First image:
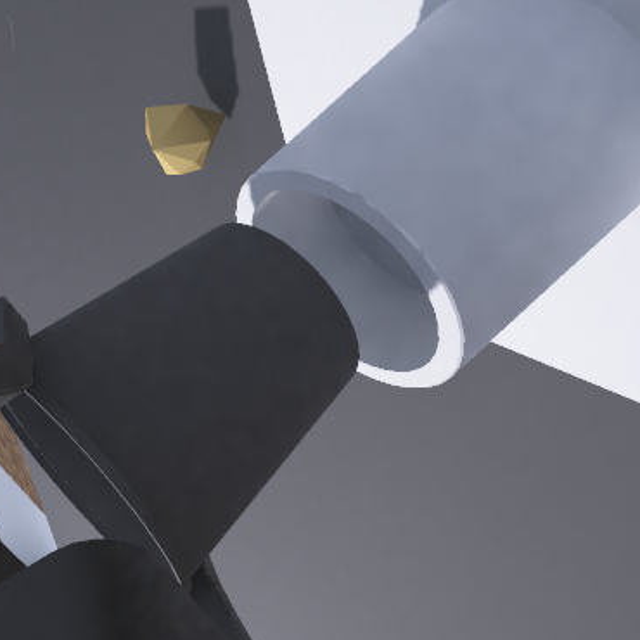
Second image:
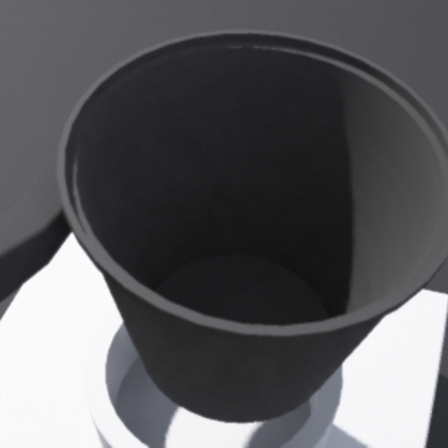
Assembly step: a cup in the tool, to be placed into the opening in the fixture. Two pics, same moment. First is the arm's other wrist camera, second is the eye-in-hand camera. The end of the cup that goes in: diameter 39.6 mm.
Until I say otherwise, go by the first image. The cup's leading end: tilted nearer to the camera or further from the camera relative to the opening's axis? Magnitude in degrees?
3° further

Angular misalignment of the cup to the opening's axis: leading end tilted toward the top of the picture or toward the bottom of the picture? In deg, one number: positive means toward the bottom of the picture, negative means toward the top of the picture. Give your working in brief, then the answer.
Leading end at (276, 307)
50 mm back along its center line: (85, 471)
If it were straight, that would be at (89, 477)
The difference has a component of 6.5 px toward the top of the picture
At about 5.16 px/mm, that's 6.5 / 5.16 = 1.3 mm
Its tail end leans asin(1.3 / 50) = 1° that way, so its leading end points toward the bottom of the picture
So: 1

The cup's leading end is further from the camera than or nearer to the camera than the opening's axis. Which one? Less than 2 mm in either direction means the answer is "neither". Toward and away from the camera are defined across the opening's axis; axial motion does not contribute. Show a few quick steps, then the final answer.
The first image: leading end at (276, 307), opening at (337, 284)
The second image: leading end at (237, 333), opening at (213, 367)
Let g be the gap along the axis, d the offset away from the first image's camera, and s the offset downward in the first image
s ≈ -4.8 mm
In the first image it looks 10.4 mm out along the axis: 0.89 g + 0.45 d + 0.01 s = 10.4
In the second image it looks 7.1 mm out along the axis: 0.47 g + 0.76 d - 0.45 s = 7.1
Solving: g = 12.3 mm, d = -1.1 mm
So: neither
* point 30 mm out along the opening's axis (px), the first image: (226, 385)
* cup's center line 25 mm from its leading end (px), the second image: (248, 263)
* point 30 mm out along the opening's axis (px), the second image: (214, 290)
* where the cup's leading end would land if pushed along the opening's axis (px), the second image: (235, 361)
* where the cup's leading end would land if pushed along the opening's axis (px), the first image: (322, 265)

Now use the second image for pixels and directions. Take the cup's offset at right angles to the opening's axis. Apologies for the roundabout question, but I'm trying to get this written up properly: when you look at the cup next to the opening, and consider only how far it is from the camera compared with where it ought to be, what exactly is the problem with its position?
It's too far from the camera

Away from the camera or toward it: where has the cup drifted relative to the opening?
Away from it
